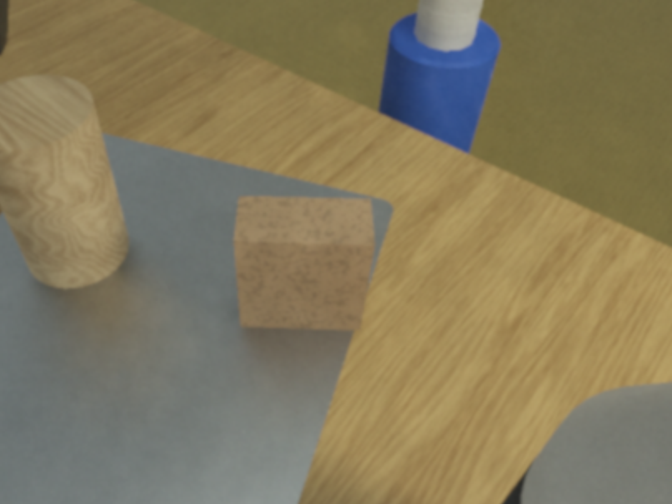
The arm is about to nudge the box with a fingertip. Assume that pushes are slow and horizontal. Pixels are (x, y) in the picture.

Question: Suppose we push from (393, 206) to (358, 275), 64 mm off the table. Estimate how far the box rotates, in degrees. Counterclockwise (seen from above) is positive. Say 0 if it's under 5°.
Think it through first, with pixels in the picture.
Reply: In the picture, it goes mostly down.
The center of mass is at (302, 266). Projected to the push's height, it's at (303, 229).
The push's line passes right of the center of mass.
Pushing down, right of the center of mass, turns it clockwise.
Answer: -21
